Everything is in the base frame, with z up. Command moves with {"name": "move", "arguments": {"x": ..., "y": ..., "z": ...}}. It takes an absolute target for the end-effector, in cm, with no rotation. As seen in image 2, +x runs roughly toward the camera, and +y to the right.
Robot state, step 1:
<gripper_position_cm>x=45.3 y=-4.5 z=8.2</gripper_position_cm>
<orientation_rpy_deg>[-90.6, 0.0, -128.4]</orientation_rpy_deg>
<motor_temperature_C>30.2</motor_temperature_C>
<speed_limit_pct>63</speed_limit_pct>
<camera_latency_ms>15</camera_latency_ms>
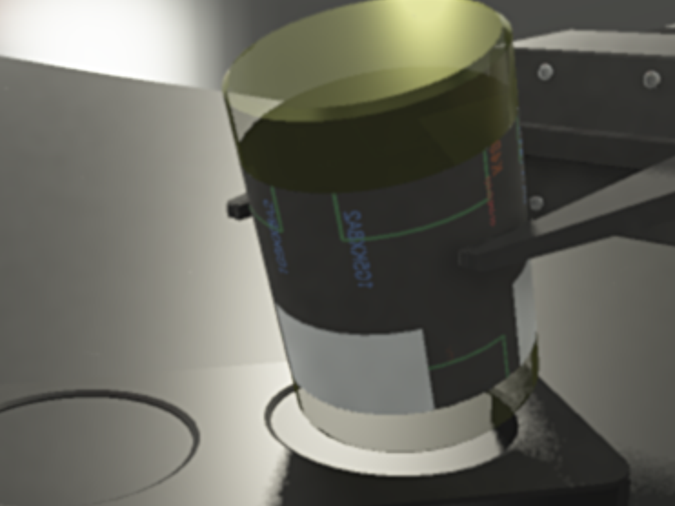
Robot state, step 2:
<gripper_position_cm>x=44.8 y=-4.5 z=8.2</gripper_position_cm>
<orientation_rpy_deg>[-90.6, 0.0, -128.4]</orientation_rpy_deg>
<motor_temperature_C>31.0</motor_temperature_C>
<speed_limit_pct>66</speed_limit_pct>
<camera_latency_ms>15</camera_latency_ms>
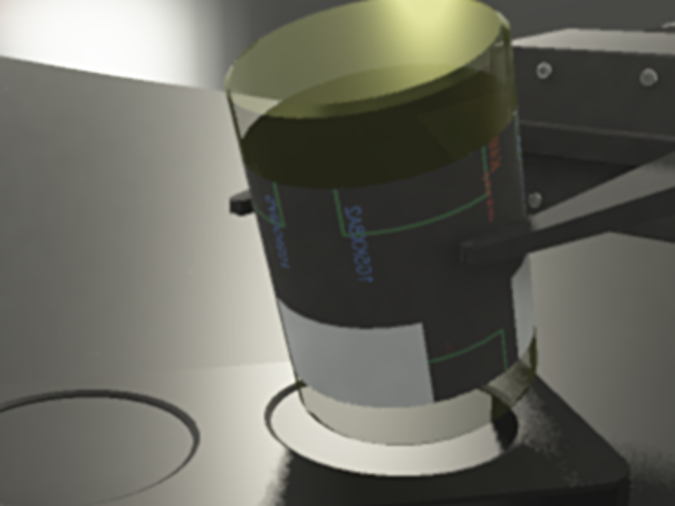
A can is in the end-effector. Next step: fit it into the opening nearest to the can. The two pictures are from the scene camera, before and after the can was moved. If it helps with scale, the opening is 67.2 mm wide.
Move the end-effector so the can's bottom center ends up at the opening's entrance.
{"name": "move", "arguments": {"x": 45.6, "y": -5.1, "z": 7.3}}
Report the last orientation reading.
[-90.6, 0.0, -128.4]
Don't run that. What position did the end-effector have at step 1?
x=45.3 y=-4.5 z=8.2
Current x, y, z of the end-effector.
x=44.8 y=-4.5 z=8.2
